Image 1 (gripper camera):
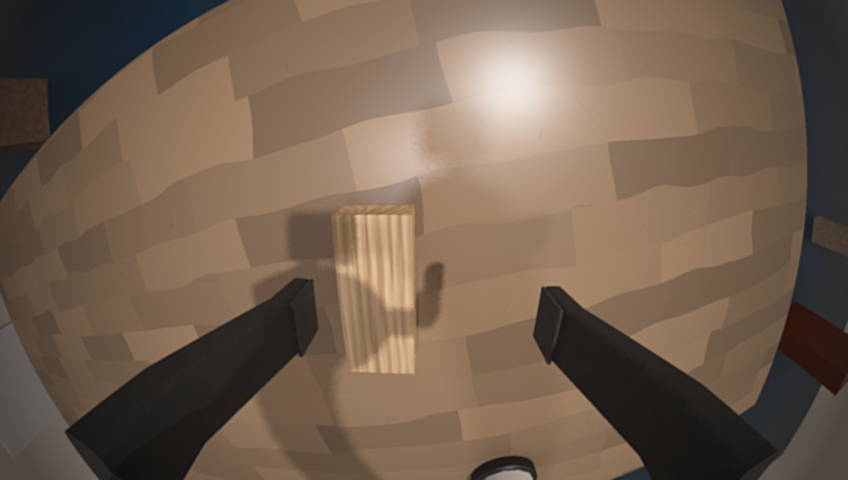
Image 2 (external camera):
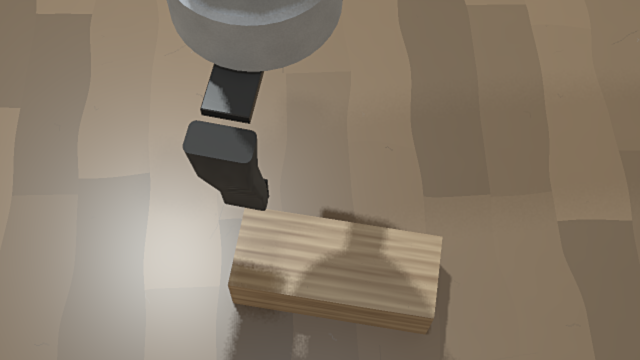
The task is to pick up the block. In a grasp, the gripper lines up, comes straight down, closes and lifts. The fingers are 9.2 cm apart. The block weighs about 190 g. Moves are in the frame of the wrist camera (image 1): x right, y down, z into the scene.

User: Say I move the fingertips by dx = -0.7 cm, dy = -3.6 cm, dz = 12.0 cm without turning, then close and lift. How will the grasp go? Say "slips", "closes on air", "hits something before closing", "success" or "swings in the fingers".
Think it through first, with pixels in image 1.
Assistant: Open fingertips: [356, 228] and [476, 232]
Their height above the table: 2.2 cm
Way in: a finger hits the block at [349, 250].
Answer: hits something before closing
